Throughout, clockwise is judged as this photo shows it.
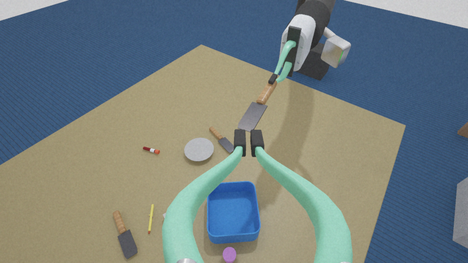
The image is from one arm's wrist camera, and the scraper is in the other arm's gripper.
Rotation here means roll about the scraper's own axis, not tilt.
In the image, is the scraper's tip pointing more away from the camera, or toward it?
Toward
